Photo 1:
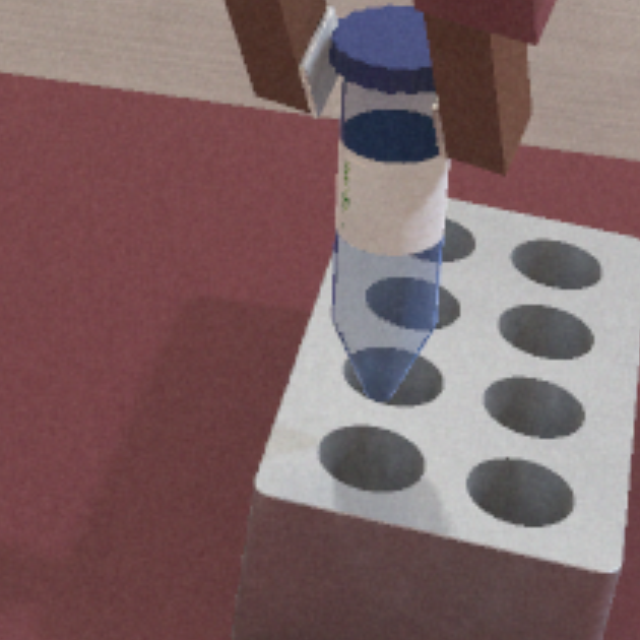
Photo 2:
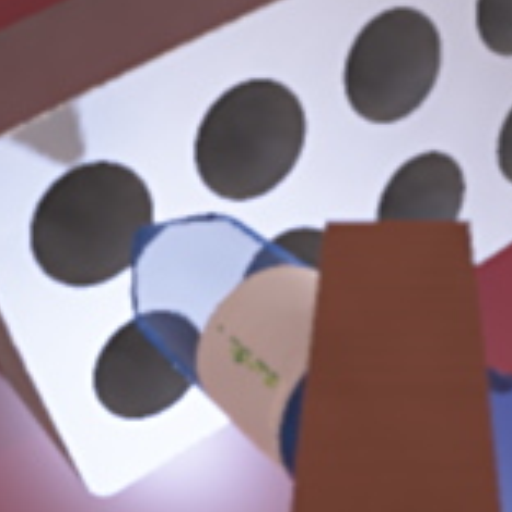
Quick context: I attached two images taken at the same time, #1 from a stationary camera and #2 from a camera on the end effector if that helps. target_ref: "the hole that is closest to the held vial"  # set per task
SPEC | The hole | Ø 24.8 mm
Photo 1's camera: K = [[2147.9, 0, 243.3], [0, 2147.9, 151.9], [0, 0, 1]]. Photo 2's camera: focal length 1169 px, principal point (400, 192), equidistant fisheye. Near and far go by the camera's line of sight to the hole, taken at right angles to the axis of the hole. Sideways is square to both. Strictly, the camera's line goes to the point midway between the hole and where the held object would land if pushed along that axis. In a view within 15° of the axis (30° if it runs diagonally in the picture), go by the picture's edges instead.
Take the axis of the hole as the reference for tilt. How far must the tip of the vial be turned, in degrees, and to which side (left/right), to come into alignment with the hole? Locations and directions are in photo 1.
6 degrees, left
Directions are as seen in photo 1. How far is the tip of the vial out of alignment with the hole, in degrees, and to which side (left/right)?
6 degrees, right
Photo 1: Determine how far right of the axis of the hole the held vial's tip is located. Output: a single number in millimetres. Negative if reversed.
-1.0
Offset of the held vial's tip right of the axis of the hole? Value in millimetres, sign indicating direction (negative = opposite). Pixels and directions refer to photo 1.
-1.0
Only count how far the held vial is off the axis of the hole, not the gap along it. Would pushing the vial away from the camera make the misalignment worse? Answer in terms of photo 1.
Yes
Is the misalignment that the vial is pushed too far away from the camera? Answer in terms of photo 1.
Yes
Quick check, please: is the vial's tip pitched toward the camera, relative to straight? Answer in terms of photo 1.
No
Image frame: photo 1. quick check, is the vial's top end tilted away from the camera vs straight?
no
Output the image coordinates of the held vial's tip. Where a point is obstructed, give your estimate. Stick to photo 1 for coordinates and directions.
(379, 394)
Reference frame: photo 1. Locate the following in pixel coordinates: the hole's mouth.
(371, 458)
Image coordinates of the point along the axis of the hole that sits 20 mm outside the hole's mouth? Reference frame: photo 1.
(384, 386)
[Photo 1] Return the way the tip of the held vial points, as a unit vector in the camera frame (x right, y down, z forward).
[-0.02, 0.87, 0.50]
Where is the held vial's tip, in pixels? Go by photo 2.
(148, 240)
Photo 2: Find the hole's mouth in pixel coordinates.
(93, 225)
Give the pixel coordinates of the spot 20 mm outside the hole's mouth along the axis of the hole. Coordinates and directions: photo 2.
(142, 271)
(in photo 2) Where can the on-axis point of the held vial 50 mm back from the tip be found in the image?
(292, 360)
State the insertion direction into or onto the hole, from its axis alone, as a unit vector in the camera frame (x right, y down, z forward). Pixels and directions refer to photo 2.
[-0.61, -0.35, 0.71]
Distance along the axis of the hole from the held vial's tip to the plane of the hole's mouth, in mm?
14.6 mm
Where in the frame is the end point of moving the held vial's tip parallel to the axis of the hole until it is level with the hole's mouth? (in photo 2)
(112, 208)
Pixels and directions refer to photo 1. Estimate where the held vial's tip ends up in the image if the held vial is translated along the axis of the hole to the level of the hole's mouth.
(369, 445)
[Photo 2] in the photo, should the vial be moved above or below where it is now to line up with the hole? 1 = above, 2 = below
2
